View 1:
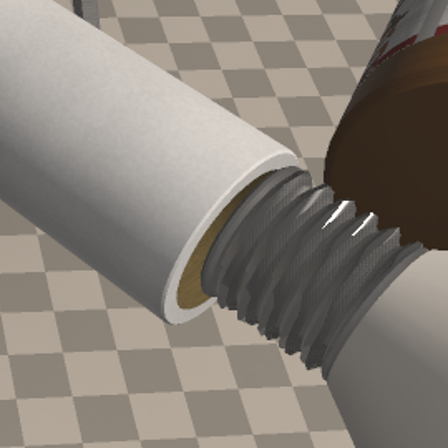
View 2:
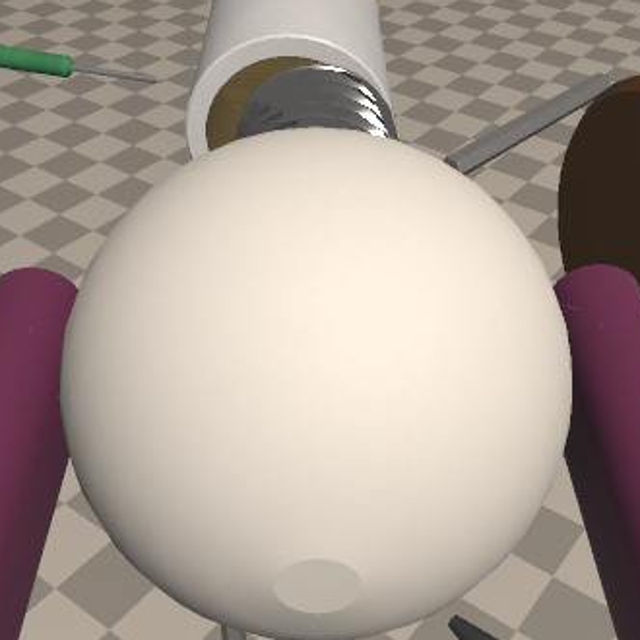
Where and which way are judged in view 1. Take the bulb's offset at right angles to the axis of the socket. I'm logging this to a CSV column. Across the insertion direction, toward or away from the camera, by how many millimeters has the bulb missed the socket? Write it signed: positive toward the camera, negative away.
-3
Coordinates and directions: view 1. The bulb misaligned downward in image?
No
